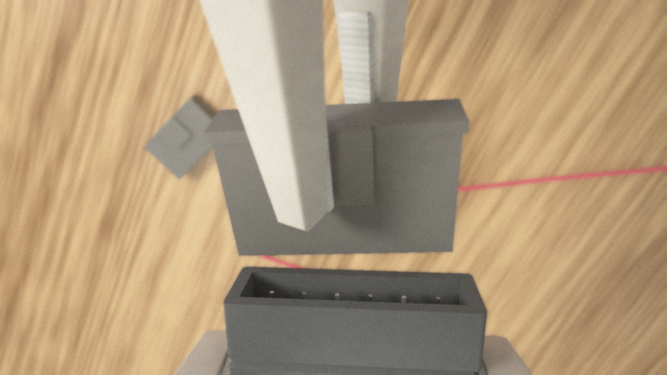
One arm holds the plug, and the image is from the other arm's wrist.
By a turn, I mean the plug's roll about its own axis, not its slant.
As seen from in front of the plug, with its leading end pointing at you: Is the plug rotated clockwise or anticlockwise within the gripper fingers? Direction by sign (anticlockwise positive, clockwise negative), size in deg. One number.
-28
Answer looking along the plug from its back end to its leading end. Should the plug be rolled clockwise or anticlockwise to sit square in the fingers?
clockwise
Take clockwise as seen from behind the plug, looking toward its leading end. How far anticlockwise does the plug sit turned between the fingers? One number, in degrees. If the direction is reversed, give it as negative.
28
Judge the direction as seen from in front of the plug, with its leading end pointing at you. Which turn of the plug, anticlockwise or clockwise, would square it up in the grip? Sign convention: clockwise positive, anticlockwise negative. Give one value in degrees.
-28
